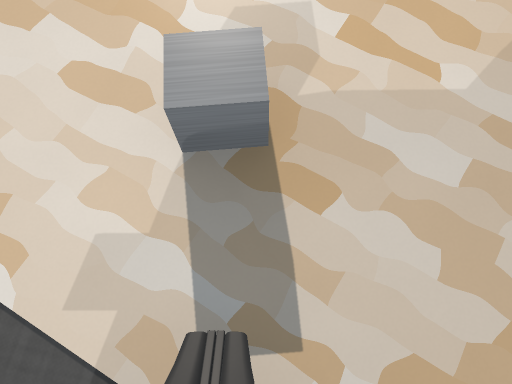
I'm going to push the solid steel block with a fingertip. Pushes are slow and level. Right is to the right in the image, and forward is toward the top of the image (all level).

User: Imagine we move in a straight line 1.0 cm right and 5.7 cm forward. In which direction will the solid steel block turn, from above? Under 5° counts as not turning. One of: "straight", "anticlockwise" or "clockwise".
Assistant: anticlockwise

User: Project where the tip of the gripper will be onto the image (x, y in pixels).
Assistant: [263, 105]
